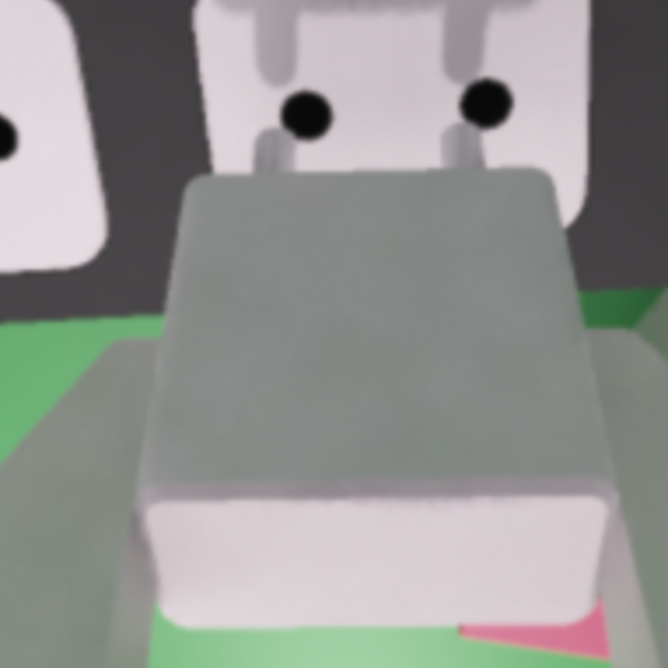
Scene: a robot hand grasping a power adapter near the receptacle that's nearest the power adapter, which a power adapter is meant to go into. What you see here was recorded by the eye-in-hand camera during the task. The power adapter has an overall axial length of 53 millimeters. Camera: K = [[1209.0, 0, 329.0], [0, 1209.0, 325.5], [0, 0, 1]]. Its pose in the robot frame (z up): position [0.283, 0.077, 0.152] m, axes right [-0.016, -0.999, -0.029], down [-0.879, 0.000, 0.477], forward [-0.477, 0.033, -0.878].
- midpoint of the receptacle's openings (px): (395, 110)
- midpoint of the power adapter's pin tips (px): (367, 139)
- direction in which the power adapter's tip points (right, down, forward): [0.01, -0.69, 0.73]
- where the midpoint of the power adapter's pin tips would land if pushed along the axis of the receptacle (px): (367, 123)

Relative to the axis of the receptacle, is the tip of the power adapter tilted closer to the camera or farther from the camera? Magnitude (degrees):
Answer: closer, 15 degrees

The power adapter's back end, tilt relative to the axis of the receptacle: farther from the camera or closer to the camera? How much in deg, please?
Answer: farther, 15 degrees
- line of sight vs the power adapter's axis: 35 degrees
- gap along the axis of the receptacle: 5 mm

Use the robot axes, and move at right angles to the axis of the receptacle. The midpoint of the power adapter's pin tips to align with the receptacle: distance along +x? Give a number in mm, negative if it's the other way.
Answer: 1

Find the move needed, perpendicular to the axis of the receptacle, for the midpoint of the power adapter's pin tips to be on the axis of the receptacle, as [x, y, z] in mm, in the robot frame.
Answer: [1.4, -2.9, 0.0]

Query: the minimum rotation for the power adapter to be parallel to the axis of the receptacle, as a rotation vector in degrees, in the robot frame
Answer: [-1, 15, 0]

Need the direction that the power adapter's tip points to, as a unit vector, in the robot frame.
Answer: [0.26, 0.01, -0.97]

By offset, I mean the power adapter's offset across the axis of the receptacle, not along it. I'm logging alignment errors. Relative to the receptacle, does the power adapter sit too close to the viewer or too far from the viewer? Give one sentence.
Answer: It sits too far from the viewer.

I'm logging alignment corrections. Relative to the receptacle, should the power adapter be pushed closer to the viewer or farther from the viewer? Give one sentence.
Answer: It should be pushed closer to the viewer.

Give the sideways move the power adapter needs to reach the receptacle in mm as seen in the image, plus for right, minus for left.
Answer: +3 mm
